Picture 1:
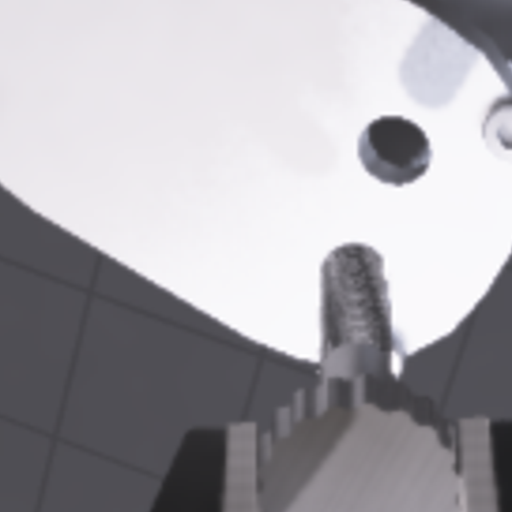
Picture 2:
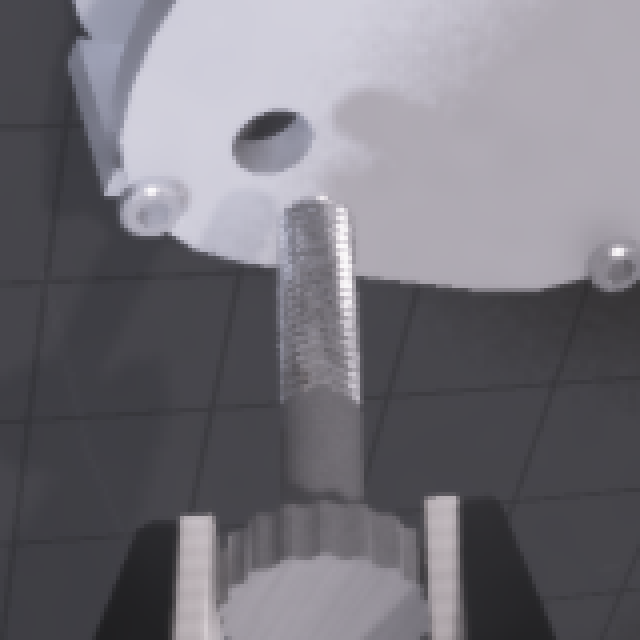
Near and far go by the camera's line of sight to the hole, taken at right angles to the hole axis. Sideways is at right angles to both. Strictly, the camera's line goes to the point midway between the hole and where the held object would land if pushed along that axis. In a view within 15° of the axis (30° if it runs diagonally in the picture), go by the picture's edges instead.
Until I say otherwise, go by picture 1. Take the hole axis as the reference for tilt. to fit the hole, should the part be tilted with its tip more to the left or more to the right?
right
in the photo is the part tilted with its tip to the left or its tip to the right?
left
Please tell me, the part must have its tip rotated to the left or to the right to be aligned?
To the right.
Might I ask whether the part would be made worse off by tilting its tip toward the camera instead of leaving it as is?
No
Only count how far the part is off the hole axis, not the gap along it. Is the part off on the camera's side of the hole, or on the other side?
the other side
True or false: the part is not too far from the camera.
False
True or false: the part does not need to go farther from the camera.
True
